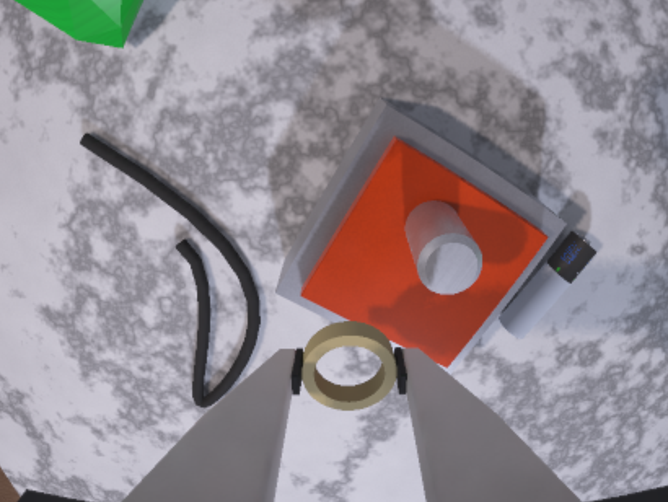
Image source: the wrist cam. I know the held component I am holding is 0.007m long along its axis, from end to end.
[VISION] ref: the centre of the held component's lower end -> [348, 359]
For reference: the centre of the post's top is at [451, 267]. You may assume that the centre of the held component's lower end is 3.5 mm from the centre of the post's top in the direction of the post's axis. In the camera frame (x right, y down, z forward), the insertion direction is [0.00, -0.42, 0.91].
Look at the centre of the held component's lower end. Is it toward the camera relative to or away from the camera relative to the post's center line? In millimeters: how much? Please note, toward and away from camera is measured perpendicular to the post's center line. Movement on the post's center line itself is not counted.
Away, 19.6 mm

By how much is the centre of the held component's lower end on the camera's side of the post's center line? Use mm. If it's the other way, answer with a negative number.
-19.6

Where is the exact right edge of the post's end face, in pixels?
[477, 262]

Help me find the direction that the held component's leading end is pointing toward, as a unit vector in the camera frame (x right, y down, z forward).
[-0.03, -0.42, 0.91]

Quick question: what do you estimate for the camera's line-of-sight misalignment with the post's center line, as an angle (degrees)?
27.6 deg

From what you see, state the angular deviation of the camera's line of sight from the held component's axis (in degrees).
35.7 deg

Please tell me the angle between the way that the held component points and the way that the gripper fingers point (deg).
7.2 deg

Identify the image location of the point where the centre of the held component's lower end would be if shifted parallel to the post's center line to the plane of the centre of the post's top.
[348, 351]

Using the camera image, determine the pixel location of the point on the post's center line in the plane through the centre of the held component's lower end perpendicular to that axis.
[454, 273]
